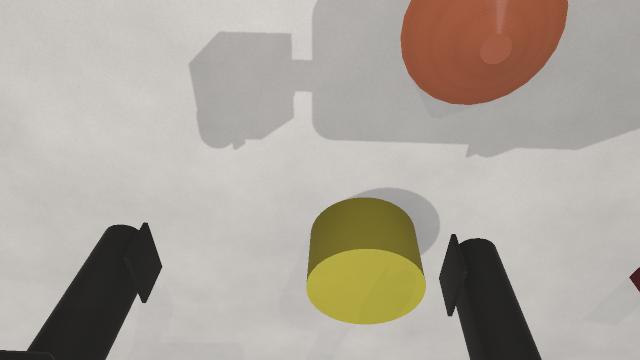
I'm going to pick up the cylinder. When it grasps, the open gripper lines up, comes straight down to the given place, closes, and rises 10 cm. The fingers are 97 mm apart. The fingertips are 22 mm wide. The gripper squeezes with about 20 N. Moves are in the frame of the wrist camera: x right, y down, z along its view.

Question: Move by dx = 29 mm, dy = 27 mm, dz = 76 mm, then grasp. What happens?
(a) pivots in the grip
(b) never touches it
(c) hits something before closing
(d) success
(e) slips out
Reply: d

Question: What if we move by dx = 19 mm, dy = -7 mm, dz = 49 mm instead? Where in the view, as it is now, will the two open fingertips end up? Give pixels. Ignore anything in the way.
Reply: (239, 211) and (452, 219)
